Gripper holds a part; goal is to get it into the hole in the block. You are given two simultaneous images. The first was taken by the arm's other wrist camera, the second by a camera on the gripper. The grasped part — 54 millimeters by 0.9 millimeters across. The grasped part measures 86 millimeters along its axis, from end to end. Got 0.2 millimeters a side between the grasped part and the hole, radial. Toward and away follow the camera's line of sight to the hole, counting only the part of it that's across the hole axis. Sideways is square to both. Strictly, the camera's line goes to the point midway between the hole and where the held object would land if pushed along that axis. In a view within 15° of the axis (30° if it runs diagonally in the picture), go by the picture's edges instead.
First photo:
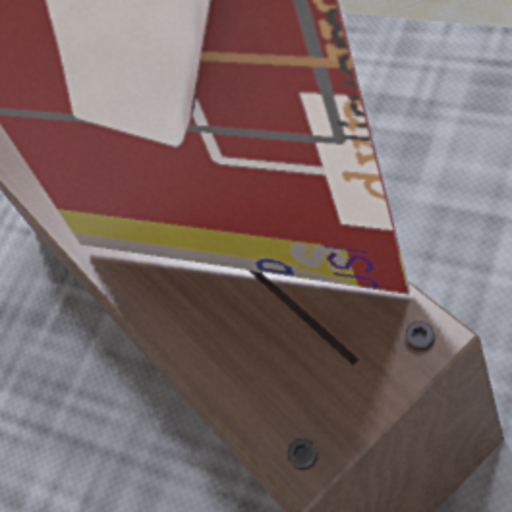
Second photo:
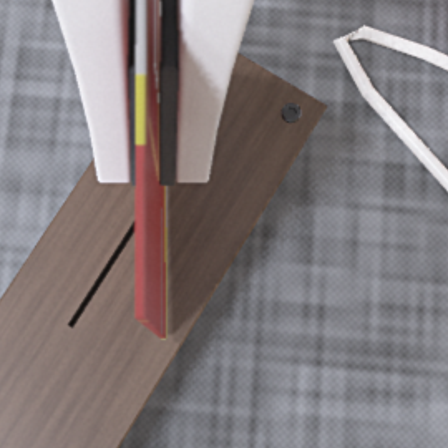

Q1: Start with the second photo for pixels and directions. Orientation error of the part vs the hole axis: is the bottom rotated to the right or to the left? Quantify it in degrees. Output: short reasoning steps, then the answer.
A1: Bottom at (164,196)
50 mm back along its center line: (154,130)
If it were straight, that would be at (165,138)
The difference has a component of 10.9 px to the left
At about 7.27 px/mm, that's 10.9 / 7.27 = 1.5 mm
Its top leans asin(1.5 / 50) = 2° that way, so its bottom points to the right
Answer: 2° right
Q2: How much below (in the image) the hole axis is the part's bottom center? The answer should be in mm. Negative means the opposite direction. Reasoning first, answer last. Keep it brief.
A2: Bottom at (164,196), hole at (147,206)
Gap along the axis ≈ 1.8 mm
Pushed straight in, it lands at (164,198)
Its miss has a component of 8.2 px toward the top of the picture
Scale that way ≈ 5.07 px/mm
Offset = 8.2 / 5.07 = 1.6 mm
Answer: -1.6
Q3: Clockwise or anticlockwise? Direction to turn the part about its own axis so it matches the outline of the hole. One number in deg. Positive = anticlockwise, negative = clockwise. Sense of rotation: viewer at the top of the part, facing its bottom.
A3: -32
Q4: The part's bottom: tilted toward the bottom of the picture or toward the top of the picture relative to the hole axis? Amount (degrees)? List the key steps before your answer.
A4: Bottom at (164,196)
50 mm back along its center line: (154,130)
If it were straight, that would be at (165,138)
The difference has a component of 8.5 px toward the top of the picture
At about 7.08 px/mm, that's 8.5 / 7.08 = 1.2 mm
Its top leans asin(1.2 / 50) = 1° that way, so its bottom points toward the bottom of the picture
Answer: 1° down
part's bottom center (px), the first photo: (233,266)
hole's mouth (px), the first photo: (232,251)
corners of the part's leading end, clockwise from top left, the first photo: (90,241), (400,288), (399,294), (88,246)
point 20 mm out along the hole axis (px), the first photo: (194,181)
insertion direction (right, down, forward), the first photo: [0.34, 0.62, 0.70]
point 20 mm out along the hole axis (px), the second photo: (145,189)
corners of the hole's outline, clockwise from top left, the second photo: (214,95), (219,99), (75,323), (70,320)
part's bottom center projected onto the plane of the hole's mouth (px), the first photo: (236,271)
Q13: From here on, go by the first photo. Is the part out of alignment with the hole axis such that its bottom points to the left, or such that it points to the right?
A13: left
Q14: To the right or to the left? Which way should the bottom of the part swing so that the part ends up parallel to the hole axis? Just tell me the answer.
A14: right
